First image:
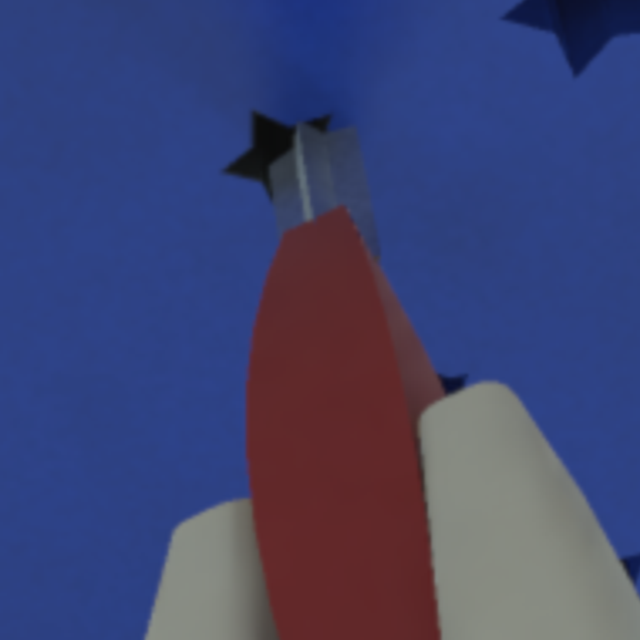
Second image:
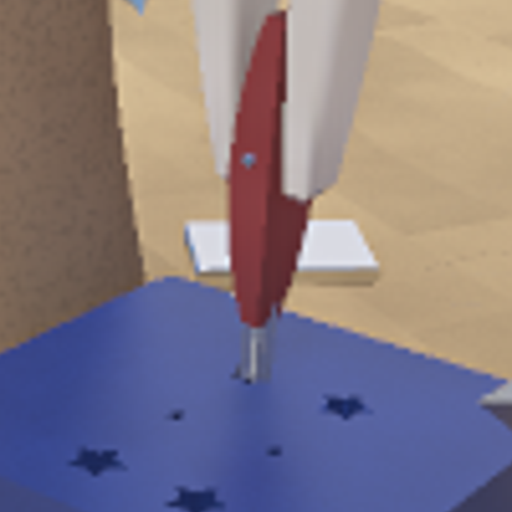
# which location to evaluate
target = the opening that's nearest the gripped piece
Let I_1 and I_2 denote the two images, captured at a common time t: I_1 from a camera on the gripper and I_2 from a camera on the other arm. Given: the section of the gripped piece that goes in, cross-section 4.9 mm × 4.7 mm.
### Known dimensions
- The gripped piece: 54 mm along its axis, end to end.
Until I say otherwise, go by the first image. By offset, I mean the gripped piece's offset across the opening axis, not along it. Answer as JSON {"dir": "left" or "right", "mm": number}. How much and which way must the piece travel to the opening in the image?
{"dir": "left", "mm": 1.7}

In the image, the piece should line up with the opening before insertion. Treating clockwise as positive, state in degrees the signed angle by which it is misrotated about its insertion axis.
+4°

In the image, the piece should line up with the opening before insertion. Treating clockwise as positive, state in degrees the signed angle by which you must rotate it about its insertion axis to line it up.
-4°

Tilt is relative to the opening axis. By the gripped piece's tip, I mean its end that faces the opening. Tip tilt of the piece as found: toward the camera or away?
As found, the tip is tilted 2° away from the camera.

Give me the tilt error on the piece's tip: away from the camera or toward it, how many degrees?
Away from the camera, 2°

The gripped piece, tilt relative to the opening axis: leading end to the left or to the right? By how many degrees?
left, 2 deg

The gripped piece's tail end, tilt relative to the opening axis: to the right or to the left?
right
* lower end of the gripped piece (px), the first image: (318, 156)
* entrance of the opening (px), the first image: (285, 158)
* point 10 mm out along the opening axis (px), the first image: (295, 270)
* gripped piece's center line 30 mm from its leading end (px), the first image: (381, 524)
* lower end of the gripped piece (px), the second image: (254, 376)
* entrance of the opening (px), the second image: (249, 373)
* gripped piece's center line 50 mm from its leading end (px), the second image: (283, 42)
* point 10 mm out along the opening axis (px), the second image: (251, 312)
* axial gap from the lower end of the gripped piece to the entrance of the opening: 0.3 mm
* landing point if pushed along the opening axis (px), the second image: (254, 378)
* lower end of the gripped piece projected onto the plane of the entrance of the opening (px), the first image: (318, 153)

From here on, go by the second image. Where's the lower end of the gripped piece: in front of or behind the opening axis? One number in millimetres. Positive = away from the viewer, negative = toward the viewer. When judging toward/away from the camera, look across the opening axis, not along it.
-1.4

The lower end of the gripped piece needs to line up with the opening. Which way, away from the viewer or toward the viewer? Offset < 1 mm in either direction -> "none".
away

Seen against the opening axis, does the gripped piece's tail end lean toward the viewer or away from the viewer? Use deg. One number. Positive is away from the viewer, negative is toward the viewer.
-1
